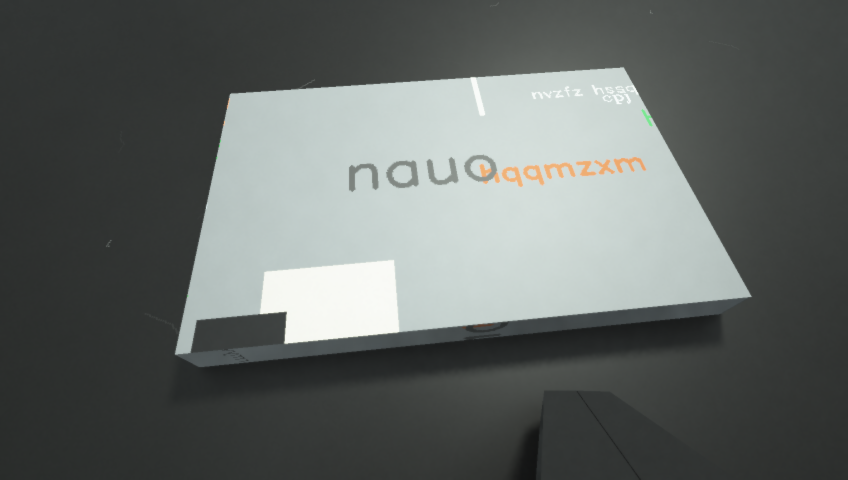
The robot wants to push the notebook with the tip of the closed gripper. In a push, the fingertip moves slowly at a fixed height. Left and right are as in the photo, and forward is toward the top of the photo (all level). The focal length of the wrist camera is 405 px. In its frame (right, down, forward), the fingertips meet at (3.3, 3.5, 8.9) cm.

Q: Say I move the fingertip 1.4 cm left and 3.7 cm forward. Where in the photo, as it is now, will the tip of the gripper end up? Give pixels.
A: (492, 255)

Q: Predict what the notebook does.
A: It slides along with almost no turn.

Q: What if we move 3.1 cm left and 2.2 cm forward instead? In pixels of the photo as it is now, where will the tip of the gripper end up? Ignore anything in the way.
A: (431, 306)

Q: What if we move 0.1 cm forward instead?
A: (571, 396)

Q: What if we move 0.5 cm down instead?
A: (566, 405)
